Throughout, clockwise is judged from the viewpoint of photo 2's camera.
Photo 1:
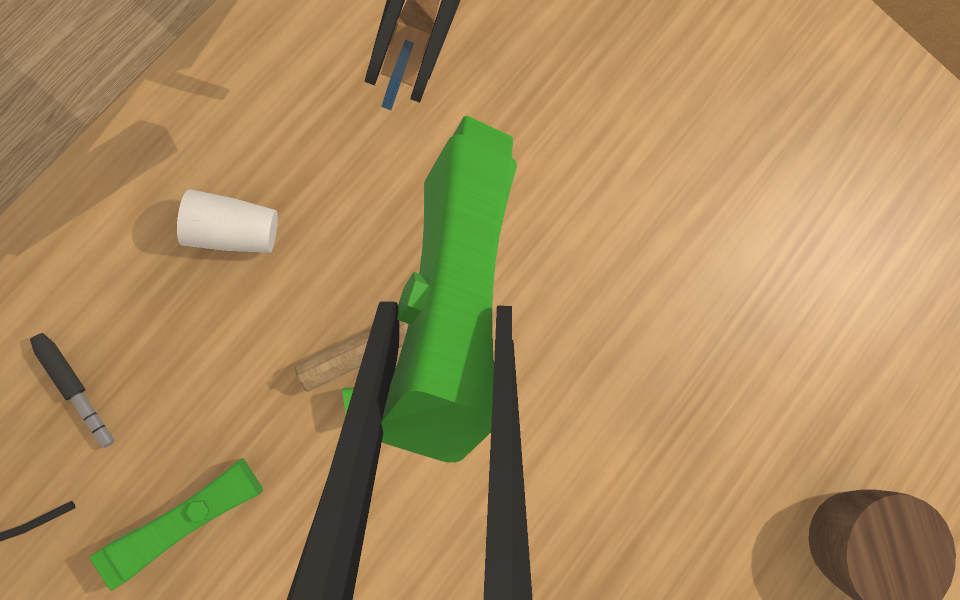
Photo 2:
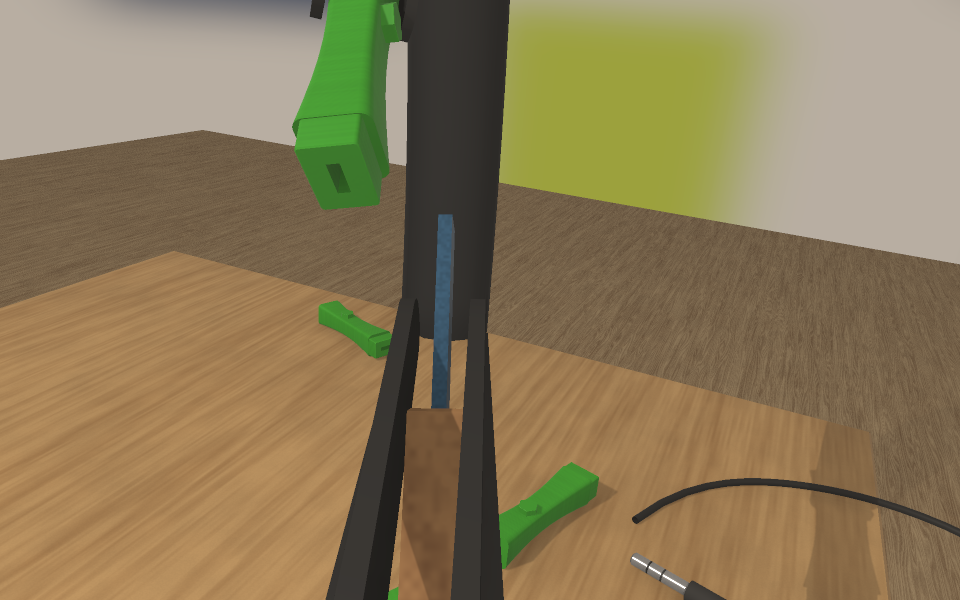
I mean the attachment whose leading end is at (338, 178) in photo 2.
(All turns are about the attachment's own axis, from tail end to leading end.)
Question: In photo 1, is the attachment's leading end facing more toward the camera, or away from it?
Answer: away
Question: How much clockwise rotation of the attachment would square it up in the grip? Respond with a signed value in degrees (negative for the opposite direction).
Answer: 26.4
